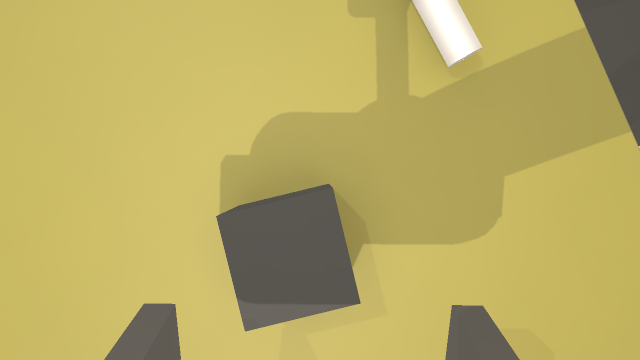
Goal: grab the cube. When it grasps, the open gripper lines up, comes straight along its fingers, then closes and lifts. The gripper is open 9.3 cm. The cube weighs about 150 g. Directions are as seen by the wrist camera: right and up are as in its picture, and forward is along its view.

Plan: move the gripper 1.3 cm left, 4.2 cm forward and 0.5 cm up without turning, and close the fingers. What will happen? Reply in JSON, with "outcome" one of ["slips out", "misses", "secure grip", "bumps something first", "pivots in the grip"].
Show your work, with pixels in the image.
Open fingertips: (184, 282) and (389, 283)
Their height above the table: 6.0 cm
Way in: clear.
Between the pads: nothing. They close 0.2 cm short of it.
Answer: {"outcome": "misses"}
